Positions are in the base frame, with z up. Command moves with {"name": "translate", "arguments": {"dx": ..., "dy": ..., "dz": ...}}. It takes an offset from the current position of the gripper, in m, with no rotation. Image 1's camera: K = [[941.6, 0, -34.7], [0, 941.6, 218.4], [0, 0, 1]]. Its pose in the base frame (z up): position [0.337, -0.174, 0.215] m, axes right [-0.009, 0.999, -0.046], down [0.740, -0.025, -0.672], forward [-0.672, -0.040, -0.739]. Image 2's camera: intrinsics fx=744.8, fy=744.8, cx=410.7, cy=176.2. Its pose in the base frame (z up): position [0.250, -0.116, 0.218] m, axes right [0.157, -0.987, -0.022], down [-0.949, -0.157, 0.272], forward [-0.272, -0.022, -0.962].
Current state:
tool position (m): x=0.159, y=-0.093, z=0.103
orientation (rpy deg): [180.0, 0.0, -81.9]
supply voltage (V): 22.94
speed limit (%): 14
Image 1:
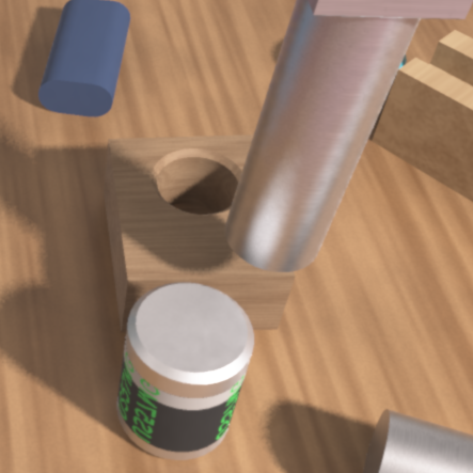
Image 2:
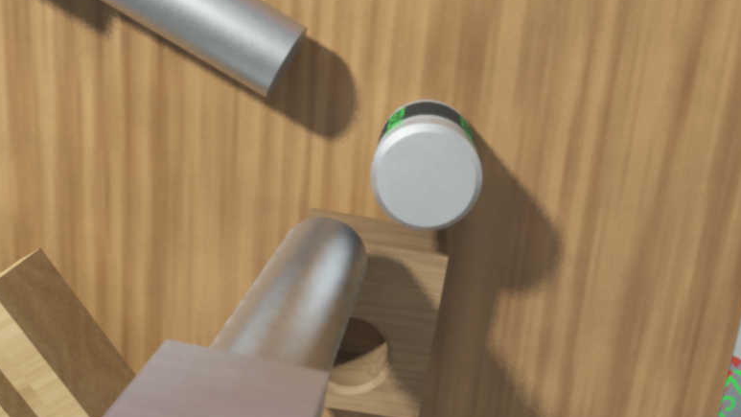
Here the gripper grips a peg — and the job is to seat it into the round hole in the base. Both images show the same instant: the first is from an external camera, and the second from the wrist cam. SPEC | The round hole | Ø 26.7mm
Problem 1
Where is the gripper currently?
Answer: x=0.159, y=-0.093, z=0.103

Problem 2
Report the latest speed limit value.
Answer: 14%

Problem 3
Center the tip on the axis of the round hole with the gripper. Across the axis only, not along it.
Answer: {"name": "translate", "arguments": {"dx": -0.043, "dy": -0.011, "dz": 0.000}}
